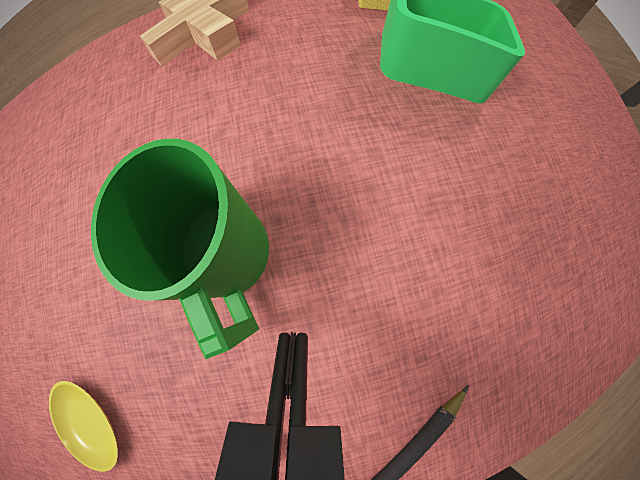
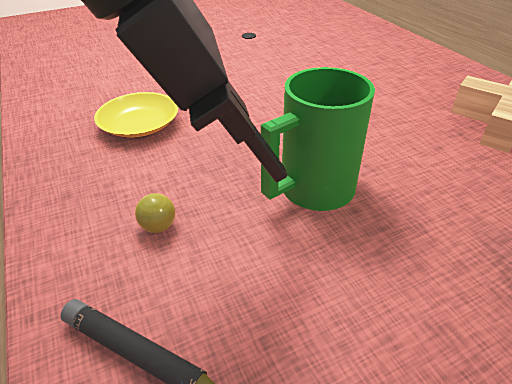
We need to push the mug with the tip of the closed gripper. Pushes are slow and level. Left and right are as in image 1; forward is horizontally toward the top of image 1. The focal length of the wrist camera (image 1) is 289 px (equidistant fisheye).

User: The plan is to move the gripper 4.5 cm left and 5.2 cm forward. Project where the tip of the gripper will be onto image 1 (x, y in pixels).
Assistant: [205, 230]

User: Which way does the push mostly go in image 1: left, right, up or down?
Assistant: up

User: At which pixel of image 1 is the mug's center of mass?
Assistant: [203, 248]

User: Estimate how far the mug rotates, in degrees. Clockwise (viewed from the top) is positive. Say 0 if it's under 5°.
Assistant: -16

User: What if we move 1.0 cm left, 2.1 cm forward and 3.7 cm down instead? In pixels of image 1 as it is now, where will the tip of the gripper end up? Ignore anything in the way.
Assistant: [280, 294]

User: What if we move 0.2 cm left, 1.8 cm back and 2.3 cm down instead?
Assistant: [292, 365]
